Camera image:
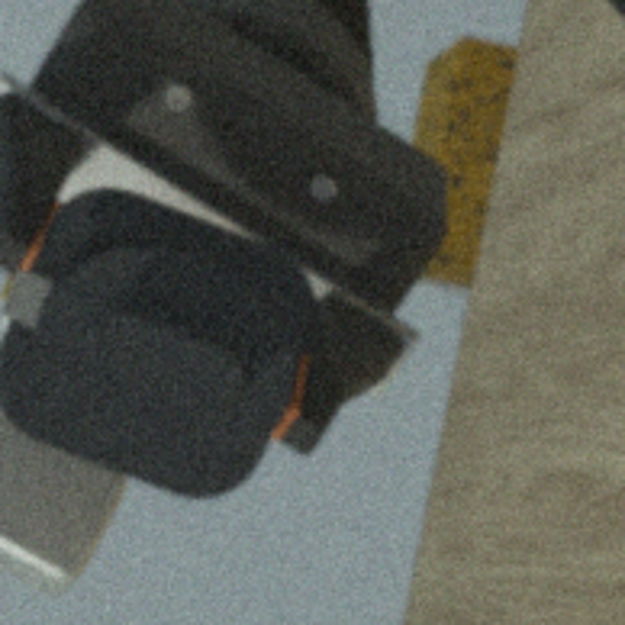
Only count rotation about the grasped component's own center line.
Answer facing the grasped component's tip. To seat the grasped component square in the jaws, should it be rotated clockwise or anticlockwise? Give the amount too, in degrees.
clockwise, 10°
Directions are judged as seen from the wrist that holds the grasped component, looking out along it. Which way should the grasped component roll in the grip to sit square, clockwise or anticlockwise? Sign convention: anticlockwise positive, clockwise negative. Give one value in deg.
10
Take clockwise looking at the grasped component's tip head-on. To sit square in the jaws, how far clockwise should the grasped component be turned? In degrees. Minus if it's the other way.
10
